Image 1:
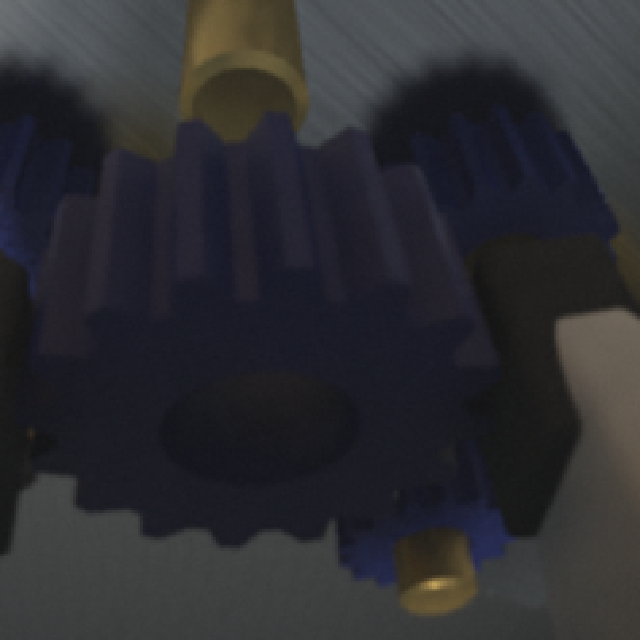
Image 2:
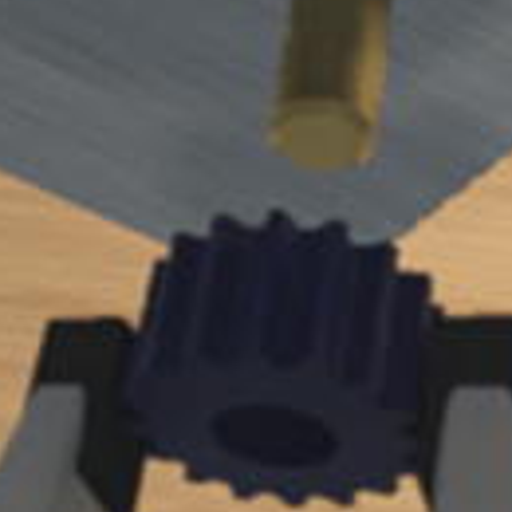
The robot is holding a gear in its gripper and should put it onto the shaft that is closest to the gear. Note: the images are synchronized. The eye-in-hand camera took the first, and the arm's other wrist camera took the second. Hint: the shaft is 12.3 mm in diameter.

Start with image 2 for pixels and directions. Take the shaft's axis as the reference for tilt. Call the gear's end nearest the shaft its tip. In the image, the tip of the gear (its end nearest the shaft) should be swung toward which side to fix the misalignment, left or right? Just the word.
left

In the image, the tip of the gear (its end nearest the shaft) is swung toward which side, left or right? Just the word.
right

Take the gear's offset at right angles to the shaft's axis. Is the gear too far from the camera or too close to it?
Too close to the camera, by 0.8 mm.

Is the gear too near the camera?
Yes
